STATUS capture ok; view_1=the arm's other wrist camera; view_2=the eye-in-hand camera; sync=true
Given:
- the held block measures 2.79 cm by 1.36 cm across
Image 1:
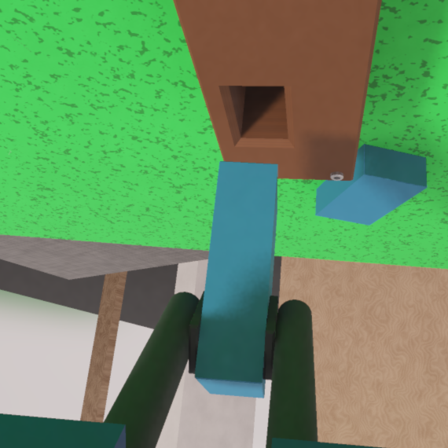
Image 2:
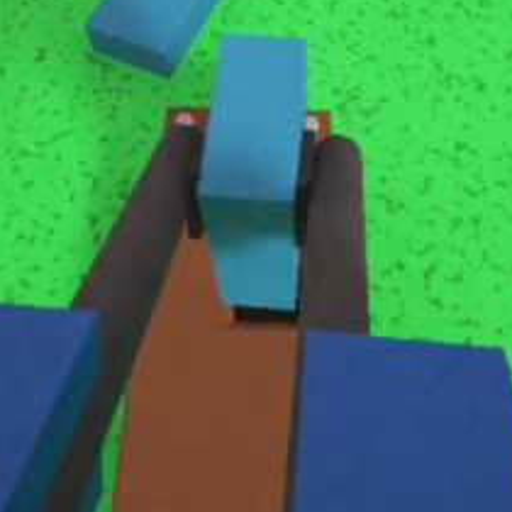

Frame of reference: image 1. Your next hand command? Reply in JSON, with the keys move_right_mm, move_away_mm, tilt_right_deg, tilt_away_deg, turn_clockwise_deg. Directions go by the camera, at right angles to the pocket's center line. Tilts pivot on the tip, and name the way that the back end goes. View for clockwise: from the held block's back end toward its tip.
{"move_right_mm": 0.8, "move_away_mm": 5.5, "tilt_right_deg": 0, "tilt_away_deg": 2, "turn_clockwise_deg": -3}
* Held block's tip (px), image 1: [250, 188]
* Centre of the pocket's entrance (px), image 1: [260, 119]
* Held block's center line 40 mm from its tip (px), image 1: [236, 345]
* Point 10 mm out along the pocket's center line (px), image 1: [257, 151]
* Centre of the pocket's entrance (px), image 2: [269, 255]
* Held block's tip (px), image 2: [265, 236]
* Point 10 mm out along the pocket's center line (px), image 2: [268, 237]
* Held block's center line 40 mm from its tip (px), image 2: [258, 141]
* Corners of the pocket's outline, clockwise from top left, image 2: [241, 196], [302, 197], [300, 320], [233, 318]
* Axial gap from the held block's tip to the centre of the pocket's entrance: 23.4 mm
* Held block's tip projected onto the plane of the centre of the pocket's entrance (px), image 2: [268, 279]
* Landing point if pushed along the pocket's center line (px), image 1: [257, 108]
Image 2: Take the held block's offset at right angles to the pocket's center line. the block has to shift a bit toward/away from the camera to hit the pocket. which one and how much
away, 5.6 mm
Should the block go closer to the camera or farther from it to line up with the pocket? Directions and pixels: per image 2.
Farther
